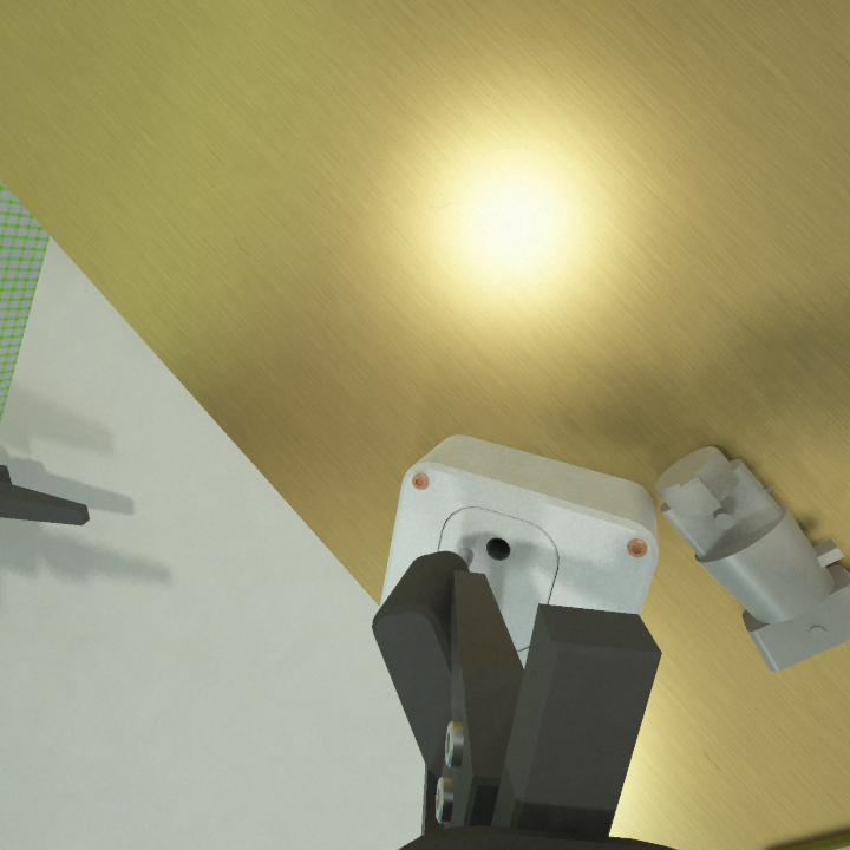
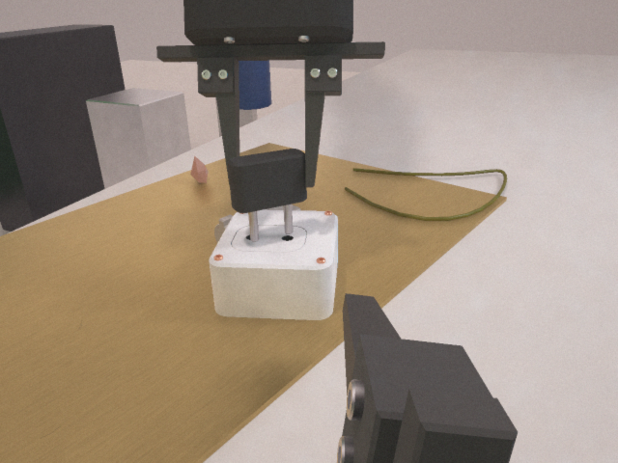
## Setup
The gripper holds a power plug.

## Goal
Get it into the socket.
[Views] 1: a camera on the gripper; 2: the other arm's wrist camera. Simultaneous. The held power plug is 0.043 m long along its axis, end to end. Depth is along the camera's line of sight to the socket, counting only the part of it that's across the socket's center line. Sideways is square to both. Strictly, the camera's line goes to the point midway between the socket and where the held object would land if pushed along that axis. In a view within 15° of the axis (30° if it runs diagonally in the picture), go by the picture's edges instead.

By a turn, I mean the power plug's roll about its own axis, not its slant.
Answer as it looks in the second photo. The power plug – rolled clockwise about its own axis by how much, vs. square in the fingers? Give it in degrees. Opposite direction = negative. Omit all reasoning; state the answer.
-29.0
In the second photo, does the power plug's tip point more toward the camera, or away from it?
Away
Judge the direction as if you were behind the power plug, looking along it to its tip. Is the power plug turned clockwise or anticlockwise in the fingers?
Anticlockwise
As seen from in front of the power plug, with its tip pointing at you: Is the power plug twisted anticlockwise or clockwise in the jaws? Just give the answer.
Clockwise
